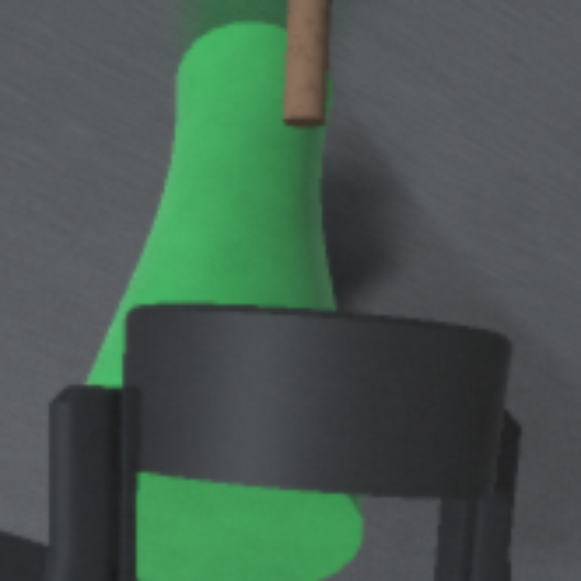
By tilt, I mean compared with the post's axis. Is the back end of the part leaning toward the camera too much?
No
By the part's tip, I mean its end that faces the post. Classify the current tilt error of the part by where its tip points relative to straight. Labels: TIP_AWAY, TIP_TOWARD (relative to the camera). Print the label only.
TIP_TOWARD
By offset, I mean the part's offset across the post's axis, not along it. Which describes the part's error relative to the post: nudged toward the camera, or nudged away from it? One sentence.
It's nudged toward the camera.
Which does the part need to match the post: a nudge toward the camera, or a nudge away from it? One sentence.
It needs a nudge away from the camera.
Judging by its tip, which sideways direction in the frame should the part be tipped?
Left
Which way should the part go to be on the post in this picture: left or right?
left
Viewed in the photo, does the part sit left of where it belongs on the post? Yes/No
No
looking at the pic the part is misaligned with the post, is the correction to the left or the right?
to the left
